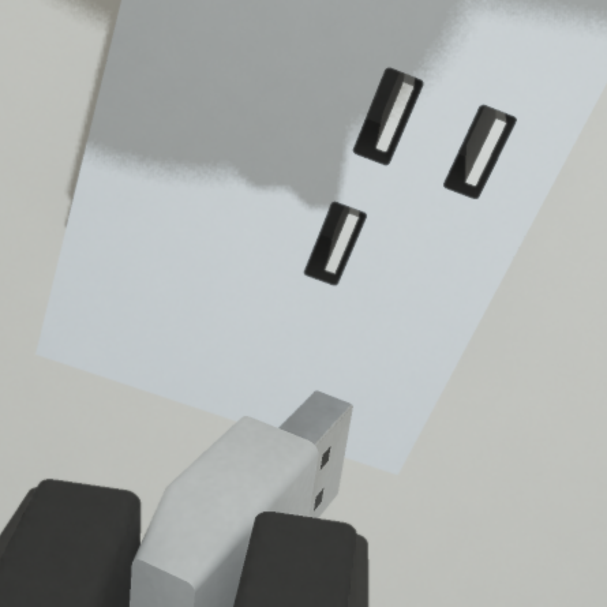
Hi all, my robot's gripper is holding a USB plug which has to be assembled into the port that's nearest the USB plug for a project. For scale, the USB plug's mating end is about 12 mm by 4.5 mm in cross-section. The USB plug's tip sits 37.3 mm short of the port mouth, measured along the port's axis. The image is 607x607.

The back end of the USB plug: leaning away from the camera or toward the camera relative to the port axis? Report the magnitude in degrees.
4.4° toward
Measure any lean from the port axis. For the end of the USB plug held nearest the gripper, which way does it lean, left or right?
left
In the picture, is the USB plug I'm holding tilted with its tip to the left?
No
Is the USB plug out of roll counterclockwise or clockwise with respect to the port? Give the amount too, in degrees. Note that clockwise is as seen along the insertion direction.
13.2° counterclockwise
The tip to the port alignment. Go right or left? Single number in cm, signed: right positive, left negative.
-0.38
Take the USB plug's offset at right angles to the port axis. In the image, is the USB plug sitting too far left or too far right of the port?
Right
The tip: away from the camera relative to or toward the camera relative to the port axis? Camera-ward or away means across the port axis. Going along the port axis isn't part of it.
away
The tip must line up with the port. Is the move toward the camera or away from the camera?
toward
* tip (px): [327, 442]
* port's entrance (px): [334, 244]
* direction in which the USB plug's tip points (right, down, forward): [0.39, -0.37, 0.84]
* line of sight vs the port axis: 31.0°
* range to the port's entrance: 13.9 cm
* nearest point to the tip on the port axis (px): [294, 423]
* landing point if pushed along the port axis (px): [359, 260]
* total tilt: 21.1°
